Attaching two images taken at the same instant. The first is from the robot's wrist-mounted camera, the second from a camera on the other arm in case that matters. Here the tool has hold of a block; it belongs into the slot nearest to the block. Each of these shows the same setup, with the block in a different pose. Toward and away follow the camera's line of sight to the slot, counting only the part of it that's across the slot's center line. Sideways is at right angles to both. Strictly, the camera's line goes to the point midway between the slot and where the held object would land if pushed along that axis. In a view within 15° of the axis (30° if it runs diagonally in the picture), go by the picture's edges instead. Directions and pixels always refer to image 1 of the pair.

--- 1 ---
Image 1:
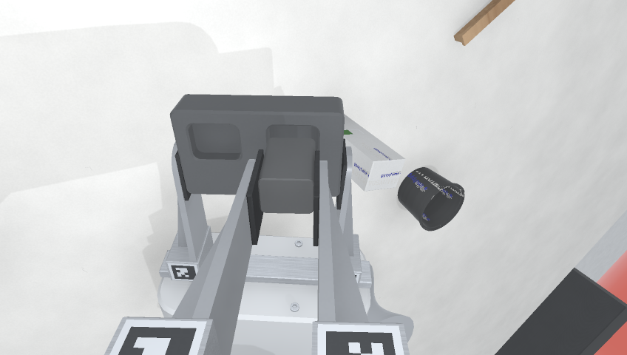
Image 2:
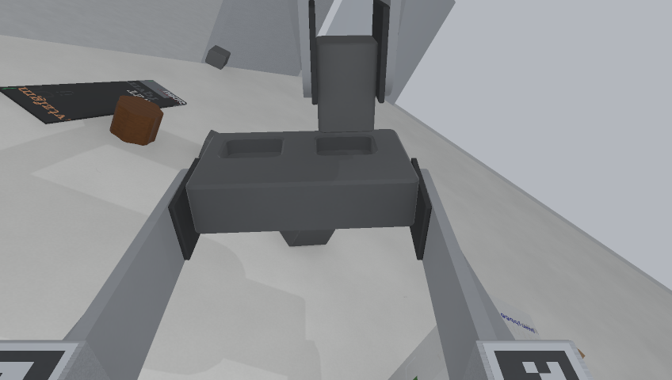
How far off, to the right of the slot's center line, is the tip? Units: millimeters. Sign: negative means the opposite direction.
0
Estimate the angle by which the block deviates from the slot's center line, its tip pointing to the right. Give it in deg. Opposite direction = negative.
0.0
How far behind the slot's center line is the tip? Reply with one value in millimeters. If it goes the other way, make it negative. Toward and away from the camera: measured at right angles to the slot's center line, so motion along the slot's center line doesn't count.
0
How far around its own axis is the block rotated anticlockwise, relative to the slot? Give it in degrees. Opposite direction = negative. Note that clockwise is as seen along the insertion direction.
0.0
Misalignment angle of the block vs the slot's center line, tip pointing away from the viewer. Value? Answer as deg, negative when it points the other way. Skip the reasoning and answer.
0.0
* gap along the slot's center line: 7 mm

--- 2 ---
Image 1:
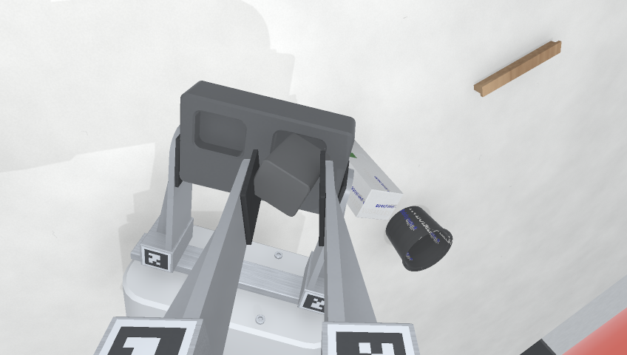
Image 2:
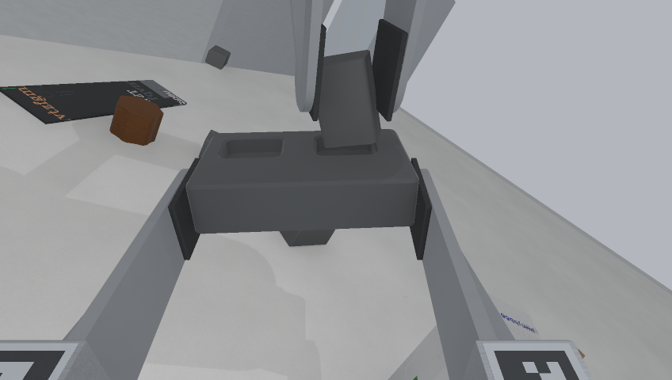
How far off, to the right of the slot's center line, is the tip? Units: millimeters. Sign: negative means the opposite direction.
3
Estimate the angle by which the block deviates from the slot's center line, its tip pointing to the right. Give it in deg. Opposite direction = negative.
10.6
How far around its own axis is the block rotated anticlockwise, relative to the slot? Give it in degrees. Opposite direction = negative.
-15.3
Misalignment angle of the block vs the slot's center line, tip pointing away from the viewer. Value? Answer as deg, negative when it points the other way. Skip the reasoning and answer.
2.4
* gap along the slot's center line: 2 mm

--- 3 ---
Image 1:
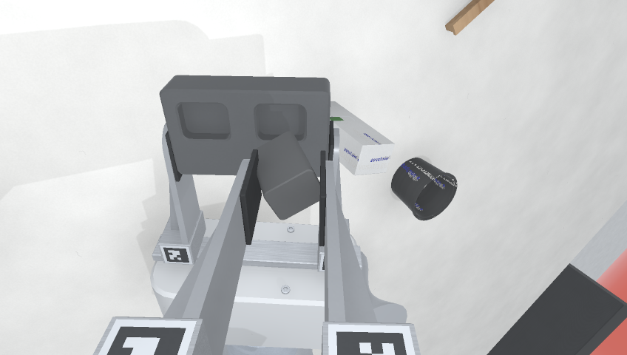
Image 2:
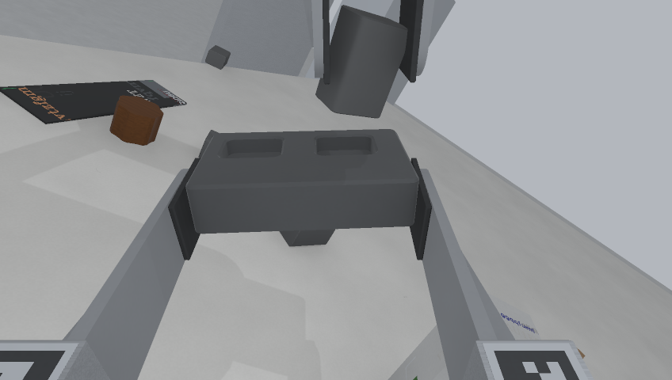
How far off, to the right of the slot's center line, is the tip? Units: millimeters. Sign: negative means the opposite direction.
1
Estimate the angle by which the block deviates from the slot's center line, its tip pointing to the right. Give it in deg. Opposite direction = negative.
-17.6
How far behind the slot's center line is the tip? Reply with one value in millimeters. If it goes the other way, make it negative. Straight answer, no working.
5
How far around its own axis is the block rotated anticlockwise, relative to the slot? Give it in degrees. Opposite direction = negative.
24.4
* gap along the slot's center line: 15 mm

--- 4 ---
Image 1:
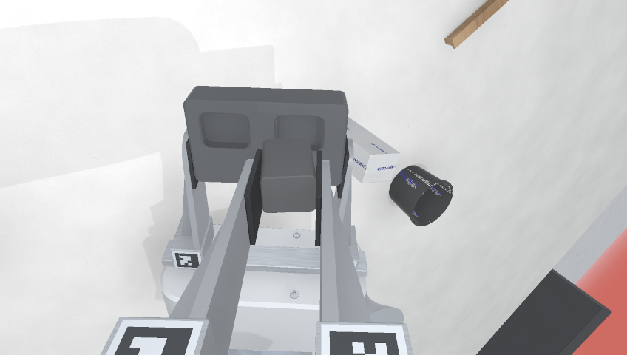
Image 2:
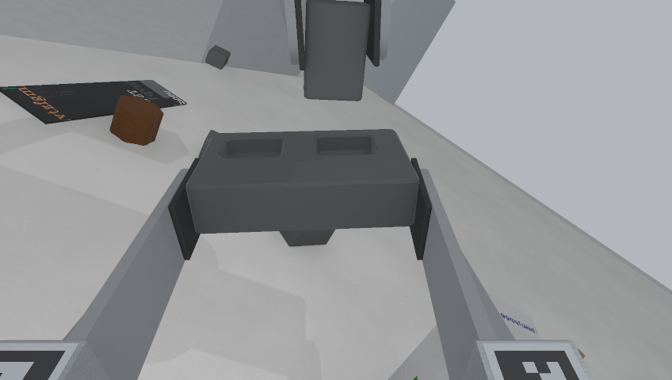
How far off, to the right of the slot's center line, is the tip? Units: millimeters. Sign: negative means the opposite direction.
-4
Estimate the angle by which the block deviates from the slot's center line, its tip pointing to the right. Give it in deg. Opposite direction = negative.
-4.1
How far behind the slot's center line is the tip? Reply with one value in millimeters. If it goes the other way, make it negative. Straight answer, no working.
0
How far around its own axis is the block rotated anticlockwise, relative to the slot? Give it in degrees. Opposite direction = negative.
1.7
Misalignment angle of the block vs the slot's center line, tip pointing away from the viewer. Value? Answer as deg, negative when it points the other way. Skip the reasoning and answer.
2.1
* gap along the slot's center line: 17 mm

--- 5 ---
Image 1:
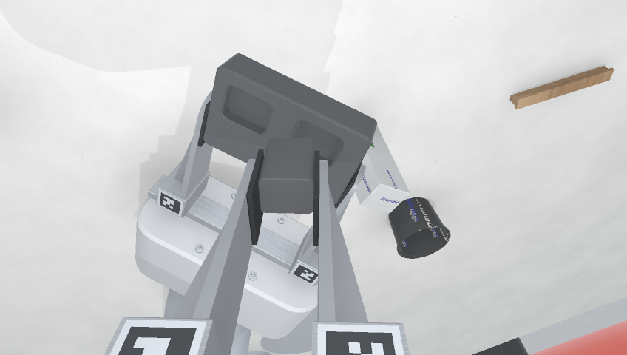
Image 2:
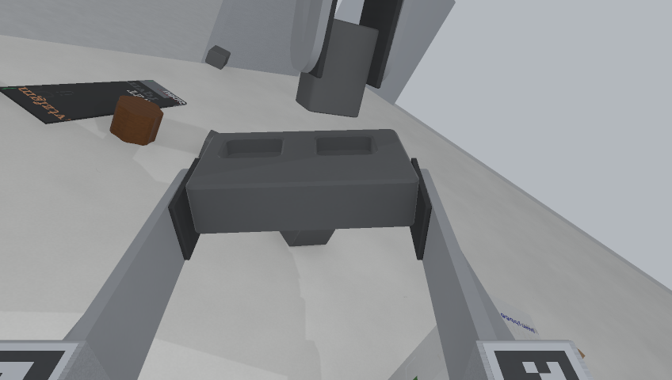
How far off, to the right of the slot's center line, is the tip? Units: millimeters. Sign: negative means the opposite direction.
-6
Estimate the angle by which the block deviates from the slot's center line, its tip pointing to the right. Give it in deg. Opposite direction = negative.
-12.6
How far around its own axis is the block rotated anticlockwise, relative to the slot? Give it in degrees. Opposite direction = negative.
20.2
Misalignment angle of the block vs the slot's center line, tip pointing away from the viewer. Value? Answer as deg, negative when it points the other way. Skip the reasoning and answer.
8.7
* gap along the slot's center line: 12 mm

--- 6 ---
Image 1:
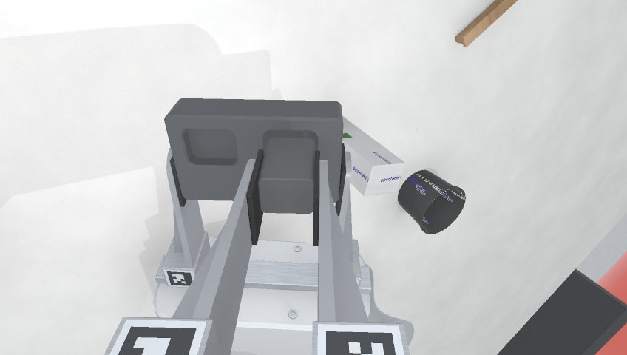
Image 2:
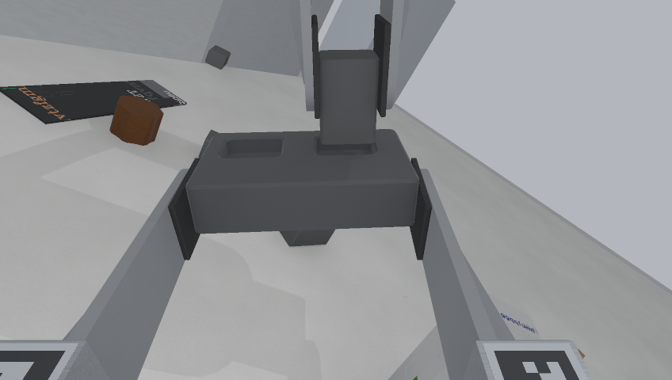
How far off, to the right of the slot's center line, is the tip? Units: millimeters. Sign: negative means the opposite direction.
1
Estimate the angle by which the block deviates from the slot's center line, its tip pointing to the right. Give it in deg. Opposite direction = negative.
-0.2
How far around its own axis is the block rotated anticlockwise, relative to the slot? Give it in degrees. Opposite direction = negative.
0.0
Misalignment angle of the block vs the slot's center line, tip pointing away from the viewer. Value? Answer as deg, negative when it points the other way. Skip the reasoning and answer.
0.0
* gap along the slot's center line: 3 mm
